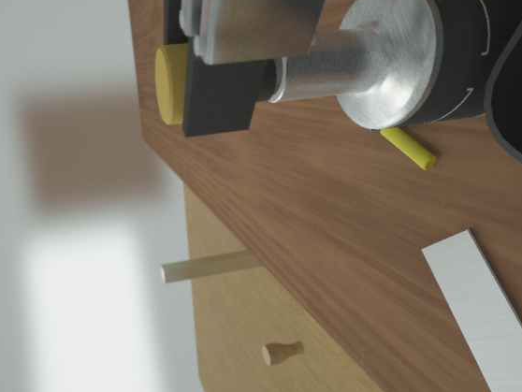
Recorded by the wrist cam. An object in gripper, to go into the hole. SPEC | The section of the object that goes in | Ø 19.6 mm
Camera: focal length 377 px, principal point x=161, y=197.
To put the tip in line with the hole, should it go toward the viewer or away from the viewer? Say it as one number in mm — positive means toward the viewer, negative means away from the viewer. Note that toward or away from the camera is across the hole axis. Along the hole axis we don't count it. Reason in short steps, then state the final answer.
Tip at x=265, y=76, hole at x=271, y=69
Gap along the axis ≈ 7.4 mm
Pushed straight in, it lands at x=283, y=74
Its miss has a component of 12.8 px toward the viewer
Scale that way ≈ 1.2 px/mm
Offset = 12.8 / 1.2 = 10.7 mm
So: -10.7
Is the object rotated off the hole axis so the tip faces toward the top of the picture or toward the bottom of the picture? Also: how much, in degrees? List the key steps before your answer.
Tip at x=265, y=76
30 mm back along its center line: x=188, y=83
If it were straight, that would be at x=188, y=84
The difference has a component of 0.8 px toward the top of the picture
At about 2.85 px/mm, that's 0.8 / 2.85 = 0.3 mm
Its rear end leans asin(0.3 / 30) = 1° that way, so its tip points toward the bottom of the picture
So: down, 1°
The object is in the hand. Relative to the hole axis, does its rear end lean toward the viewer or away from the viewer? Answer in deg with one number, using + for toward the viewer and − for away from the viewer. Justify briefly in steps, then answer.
Tip at x=265, y=76
30 mm back along its center line: x=188, y=83
If it were straight, that would be at x=188, y=84
The difference has a component of 0.0 px toward the viewer
At about 0.68 px/mm, that's 0.0 / 0.68 = 0.0 mm
Its rear end leans asin(0.0 / 30) = 0° that way
So: 0
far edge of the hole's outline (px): x=260, y=71
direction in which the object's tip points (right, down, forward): [0.98, -0.13, 0.15]
